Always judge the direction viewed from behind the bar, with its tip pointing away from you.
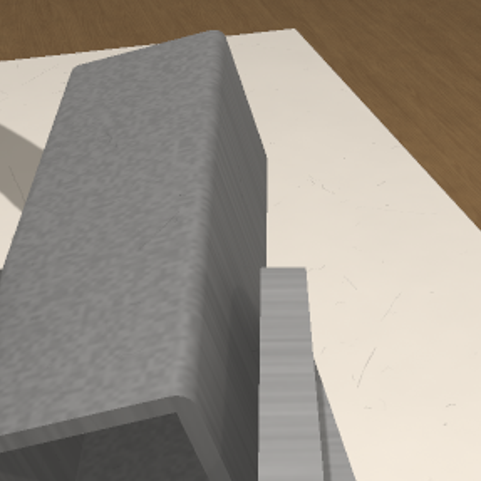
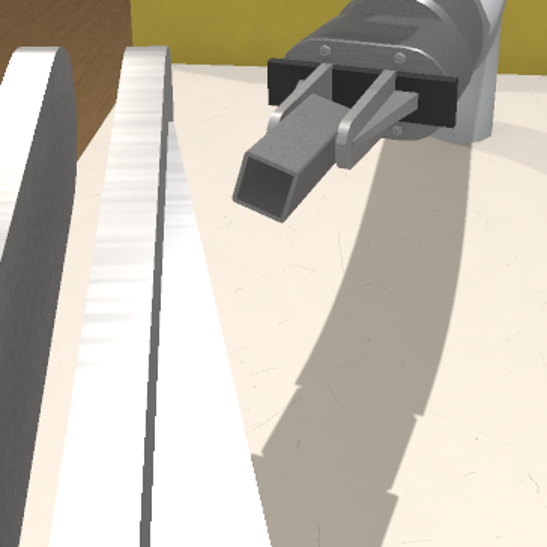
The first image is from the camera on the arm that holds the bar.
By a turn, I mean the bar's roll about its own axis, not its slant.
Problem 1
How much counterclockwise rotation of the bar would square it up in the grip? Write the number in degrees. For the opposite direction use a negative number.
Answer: -16
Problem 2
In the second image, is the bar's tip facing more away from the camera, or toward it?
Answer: Toward
